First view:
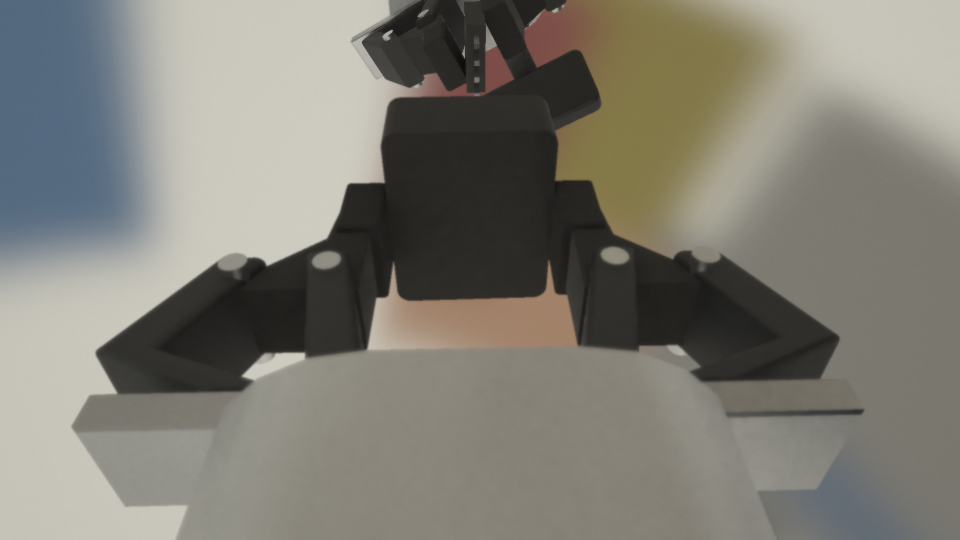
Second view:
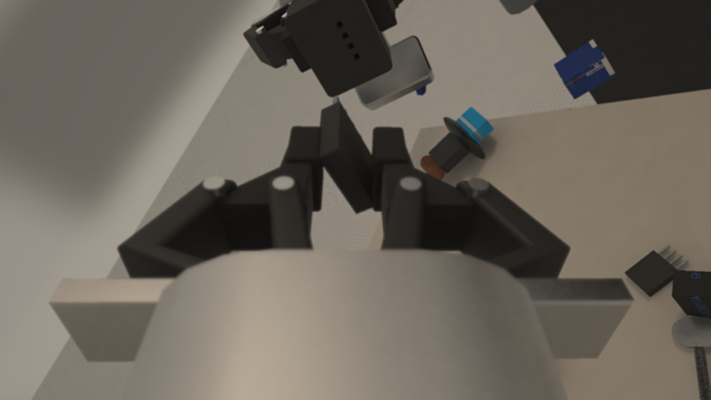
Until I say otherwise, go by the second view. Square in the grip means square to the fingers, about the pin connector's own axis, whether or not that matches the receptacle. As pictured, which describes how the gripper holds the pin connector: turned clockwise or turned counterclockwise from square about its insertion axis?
It's held turned counterclockwise from square.
